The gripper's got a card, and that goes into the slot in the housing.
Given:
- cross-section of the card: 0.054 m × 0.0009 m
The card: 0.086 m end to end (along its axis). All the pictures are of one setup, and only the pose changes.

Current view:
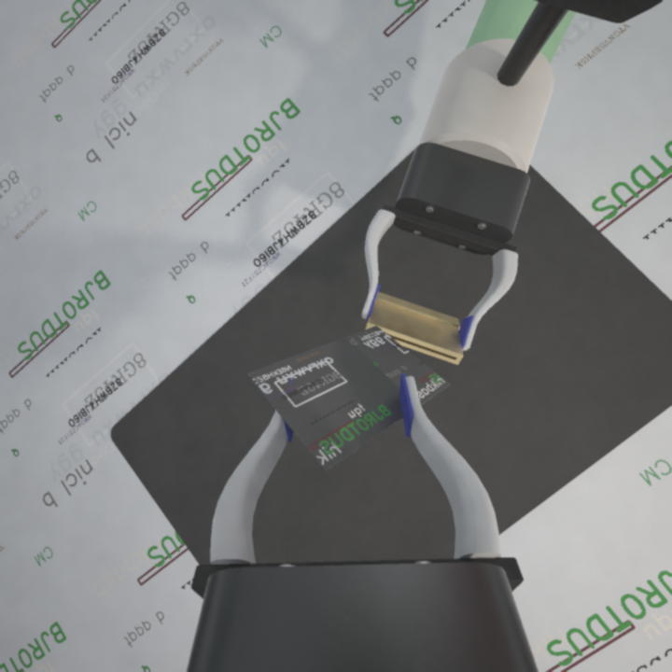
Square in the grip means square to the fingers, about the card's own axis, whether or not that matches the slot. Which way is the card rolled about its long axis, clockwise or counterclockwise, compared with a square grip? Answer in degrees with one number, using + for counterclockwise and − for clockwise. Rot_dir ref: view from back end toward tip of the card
-24
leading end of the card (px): [410, 353]
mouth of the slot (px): [412, 344]
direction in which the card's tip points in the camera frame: [0.73, -0.26, 0.63]
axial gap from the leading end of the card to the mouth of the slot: 1.91 cm

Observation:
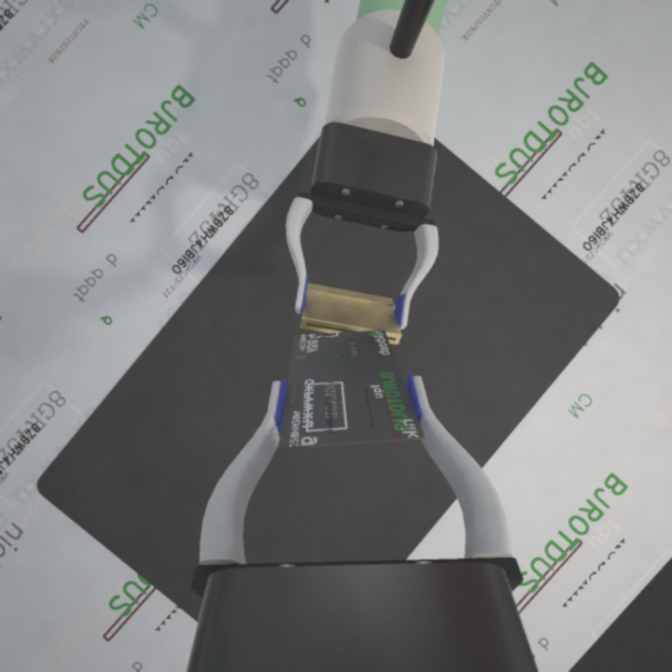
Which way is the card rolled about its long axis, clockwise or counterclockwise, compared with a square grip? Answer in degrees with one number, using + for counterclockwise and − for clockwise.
0
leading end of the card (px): [339, 332]
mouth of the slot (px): [351, 331]
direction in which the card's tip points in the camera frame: [-0.04, -0.48, 0.88]
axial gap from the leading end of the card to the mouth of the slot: 0.20 cm

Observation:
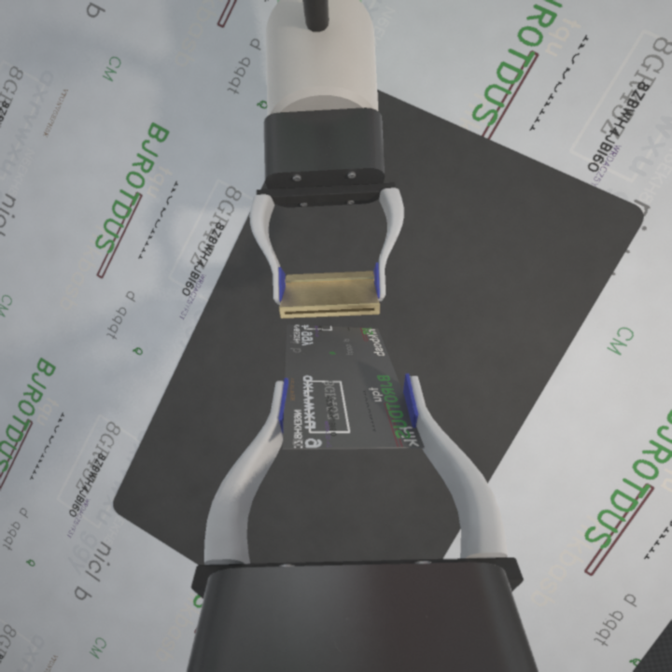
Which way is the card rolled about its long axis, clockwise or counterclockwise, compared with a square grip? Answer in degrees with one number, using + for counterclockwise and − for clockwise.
-9
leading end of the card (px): [333, 326]
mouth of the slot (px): [329, 311]
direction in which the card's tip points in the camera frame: [-0.10, -0.55, 0.83]
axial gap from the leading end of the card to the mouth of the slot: 1.18 cm

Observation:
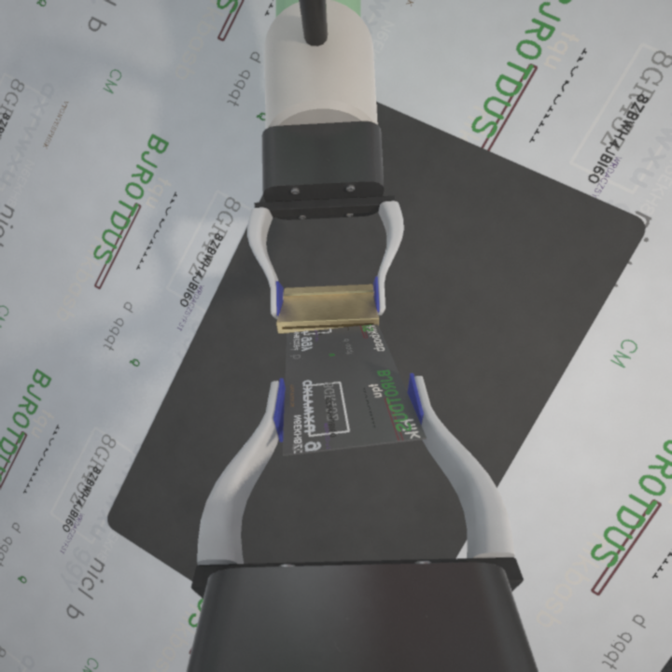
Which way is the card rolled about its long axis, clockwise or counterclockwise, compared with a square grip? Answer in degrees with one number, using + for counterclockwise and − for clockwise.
0
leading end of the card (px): [332, 328]
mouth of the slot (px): [327, 326]
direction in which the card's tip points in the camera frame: [-0.11, -0.53, 0.84]
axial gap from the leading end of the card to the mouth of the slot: 0.30 cm

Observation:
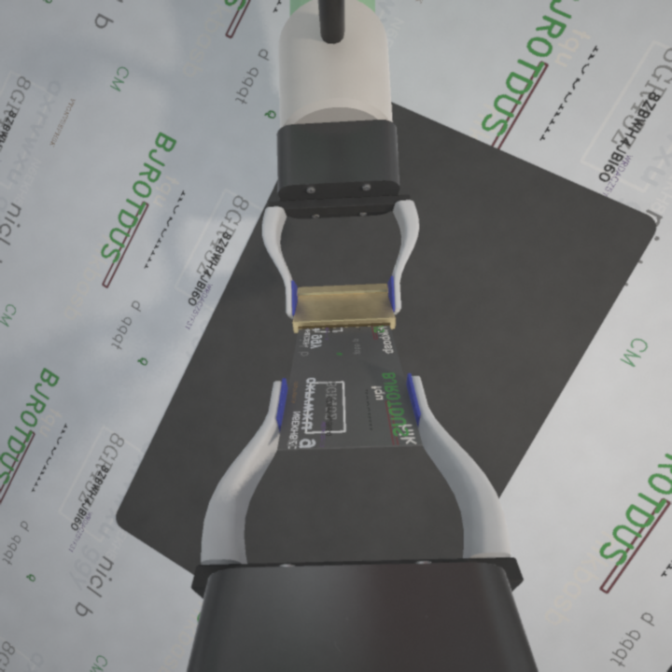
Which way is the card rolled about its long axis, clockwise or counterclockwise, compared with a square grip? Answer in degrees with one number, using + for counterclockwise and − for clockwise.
0
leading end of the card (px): [344, 327]
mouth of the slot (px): [344, 325]
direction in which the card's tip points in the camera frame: [0.00, -0.54, 0.84]
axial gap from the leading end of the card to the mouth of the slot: 0.25 cm

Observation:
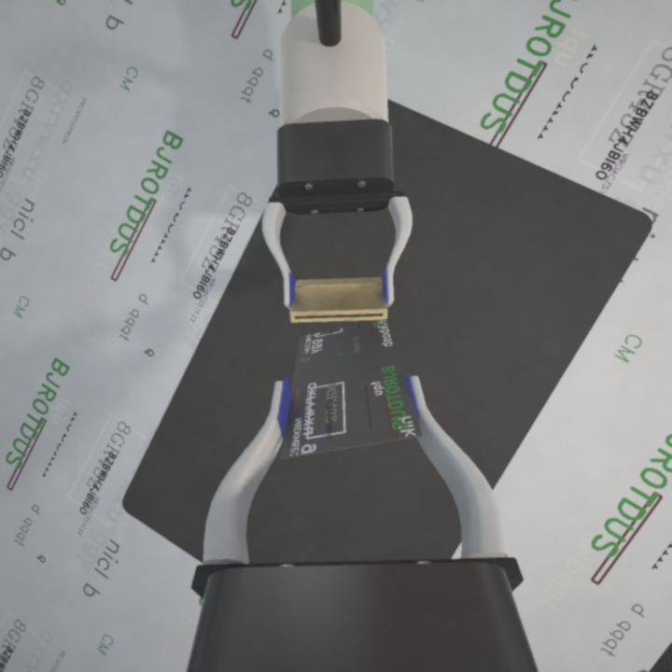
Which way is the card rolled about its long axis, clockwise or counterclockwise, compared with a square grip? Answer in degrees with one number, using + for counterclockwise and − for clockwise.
11
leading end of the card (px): [344, 327]
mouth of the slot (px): [338, 316]
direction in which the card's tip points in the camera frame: [0.00, -0.54, 0.84]
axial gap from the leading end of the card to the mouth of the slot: 1.40 cm

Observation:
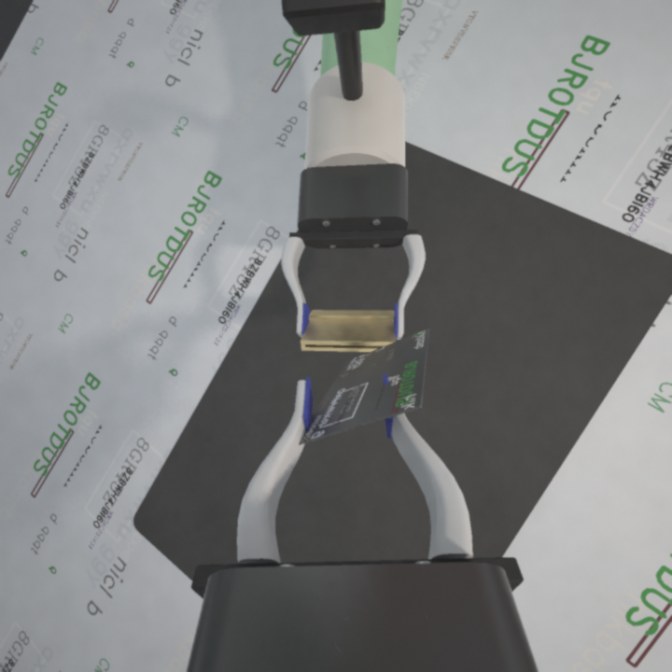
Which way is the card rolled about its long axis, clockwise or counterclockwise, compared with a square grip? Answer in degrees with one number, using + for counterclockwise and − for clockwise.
26
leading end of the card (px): [386, 345]
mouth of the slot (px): [347, 346]
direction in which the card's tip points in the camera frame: [0.29, -0.32, 0.90]
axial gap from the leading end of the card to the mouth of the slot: 0.86 cm

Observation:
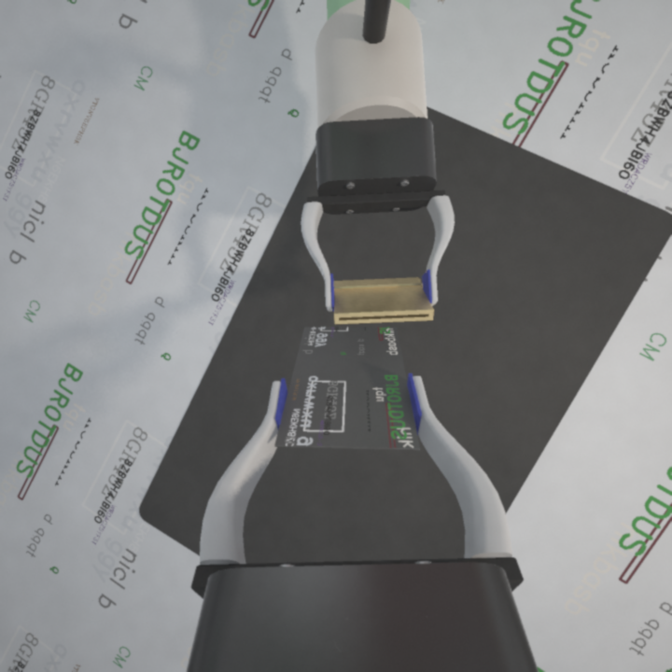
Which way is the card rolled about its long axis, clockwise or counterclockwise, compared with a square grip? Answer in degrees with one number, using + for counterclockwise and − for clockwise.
-1
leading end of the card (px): [350, 327]
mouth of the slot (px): [383, 317]
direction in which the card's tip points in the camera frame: [0.05, -0.54, 0.84]
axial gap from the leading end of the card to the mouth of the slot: 1.05 cm
